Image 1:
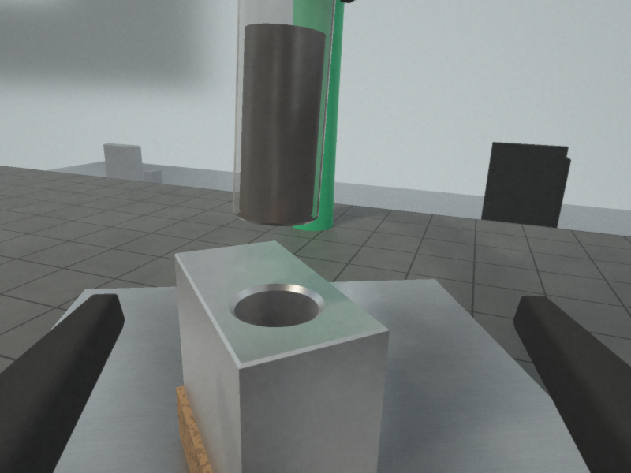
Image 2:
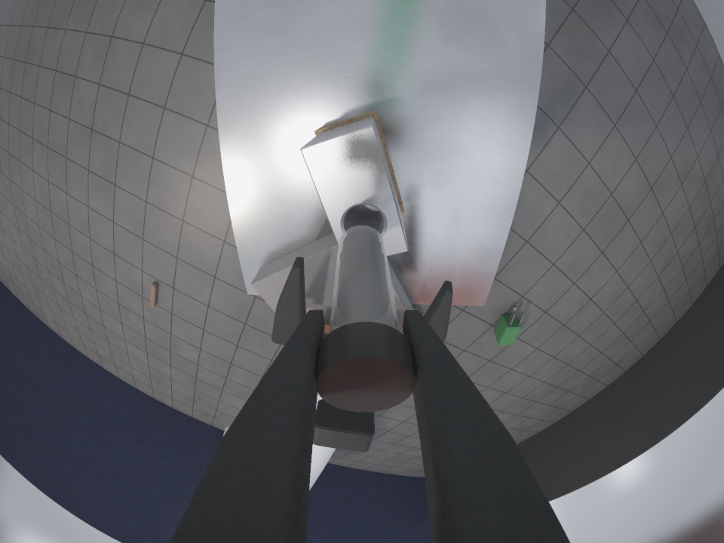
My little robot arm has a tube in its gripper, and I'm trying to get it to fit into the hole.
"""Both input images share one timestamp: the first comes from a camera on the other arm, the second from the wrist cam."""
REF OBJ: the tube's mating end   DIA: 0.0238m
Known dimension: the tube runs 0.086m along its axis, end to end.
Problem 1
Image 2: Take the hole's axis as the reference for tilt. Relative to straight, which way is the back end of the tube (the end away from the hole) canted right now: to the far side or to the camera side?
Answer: Camera side
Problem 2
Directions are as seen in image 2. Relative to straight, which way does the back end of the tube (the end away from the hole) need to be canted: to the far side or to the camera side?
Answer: Far side
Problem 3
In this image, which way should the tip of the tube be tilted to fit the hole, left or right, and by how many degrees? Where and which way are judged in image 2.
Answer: Right, 3 degrees
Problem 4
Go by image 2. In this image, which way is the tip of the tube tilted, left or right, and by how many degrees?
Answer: Left, 3 degrees
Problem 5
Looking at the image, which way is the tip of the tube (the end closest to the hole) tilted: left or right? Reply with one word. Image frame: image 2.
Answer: left
